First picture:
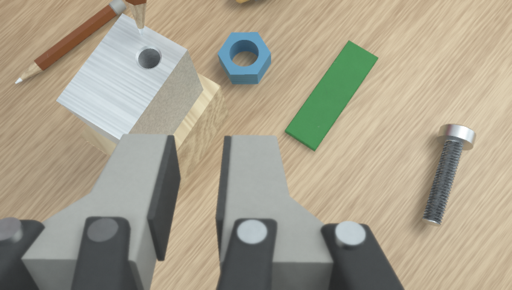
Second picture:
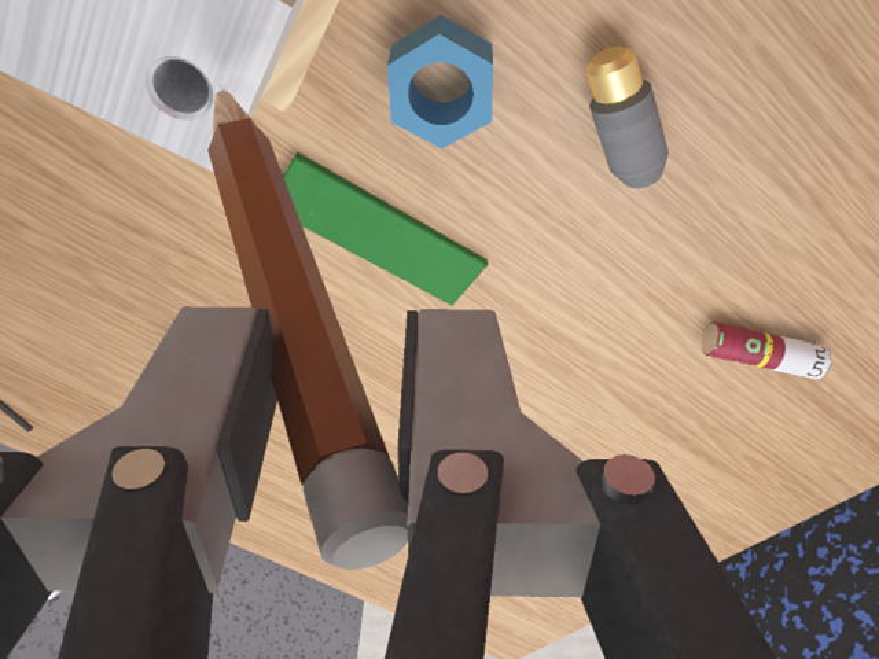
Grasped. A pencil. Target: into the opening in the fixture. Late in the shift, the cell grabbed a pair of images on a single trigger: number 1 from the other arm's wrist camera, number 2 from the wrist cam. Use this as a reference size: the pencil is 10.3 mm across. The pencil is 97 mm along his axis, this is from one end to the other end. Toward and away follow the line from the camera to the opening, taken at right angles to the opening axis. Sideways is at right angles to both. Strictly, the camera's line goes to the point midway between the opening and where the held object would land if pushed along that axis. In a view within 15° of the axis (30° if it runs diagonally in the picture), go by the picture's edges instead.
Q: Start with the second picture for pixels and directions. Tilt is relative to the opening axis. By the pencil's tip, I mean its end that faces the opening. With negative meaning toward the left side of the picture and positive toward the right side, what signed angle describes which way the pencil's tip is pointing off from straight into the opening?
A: -22.4°

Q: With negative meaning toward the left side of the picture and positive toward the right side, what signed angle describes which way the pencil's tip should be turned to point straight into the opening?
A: +22.4°

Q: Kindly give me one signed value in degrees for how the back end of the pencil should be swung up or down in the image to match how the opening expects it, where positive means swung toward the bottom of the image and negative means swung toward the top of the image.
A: -6.4°

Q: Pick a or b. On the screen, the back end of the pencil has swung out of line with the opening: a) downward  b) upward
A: a

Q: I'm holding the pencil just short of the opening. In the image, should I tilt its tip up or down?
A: Down

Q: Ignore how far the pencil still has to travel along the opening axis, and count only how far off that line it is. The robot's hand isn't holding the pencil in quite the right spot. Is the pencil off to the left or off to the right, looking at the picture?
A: It's off to the right.

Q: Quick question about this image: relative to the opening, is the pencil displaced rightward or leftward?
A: It's displaced rightward.

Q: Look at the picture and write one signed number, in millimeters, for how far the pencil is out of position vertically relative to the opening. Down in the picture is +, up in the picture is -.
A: -2.9 mm

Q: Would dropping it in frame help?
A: Yes
